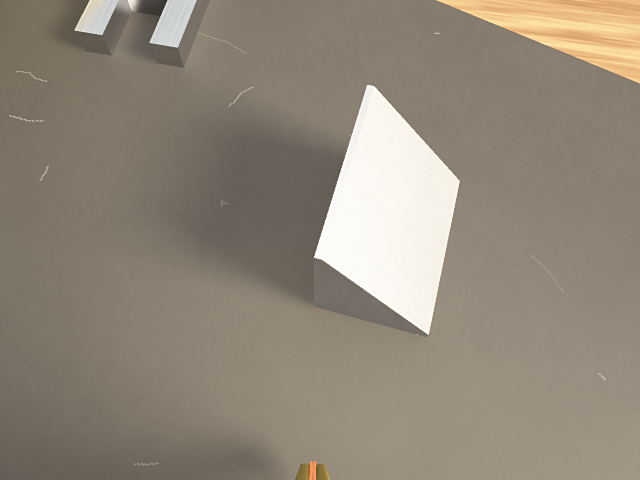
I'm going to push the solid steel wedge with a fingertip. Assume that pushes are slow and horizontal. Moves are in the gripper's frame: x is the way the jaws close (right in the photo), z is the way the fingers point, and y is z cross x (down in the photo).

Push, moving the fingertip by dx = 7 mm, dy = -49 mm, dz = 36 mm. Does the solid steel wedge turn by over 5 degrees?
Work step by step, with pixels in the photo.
The push goes from [312, 477] to [342, 262].
In the photo, it goes mostly up.
The center of mass is at [378, 219]. Projected to the push's height, it's at [377, 225].
The push's line passes left of the center of mass.
Pushing up, left of the center of mass, turns it clockwise.
Answer: Yes
